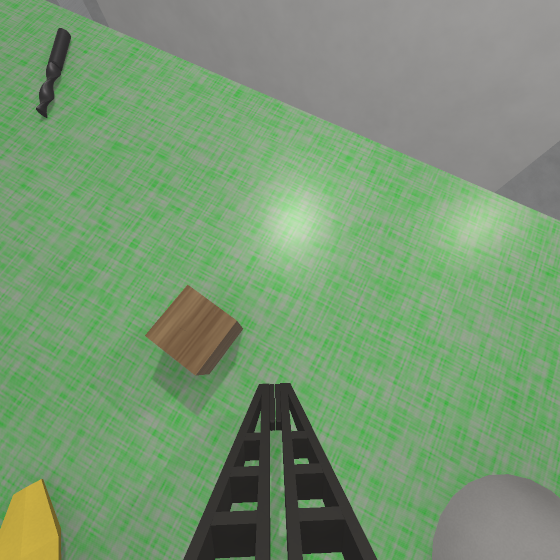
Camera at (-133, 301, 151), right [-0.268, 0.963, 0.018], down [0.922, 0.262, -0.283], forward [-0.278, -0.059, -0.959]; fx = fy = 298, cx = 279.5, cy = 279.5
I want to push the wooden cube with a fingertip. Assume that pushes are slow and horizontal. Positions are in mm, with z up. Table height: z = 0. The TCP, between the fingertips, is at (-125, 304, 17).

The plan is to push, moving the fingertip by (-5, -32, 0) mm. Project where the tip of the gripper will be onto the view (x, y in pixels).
(207, 355)

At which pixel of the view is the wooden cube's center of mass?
(199, 331)

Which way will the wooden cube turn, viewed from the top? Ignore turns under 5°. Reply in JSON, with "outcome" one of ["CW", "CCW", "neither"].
{"outcome": "CW"}

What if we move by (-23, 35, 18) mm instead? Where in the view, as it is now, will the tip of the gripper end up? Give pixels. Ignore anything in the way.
(379, 353)

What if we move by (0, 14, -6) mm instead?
(305, 396)
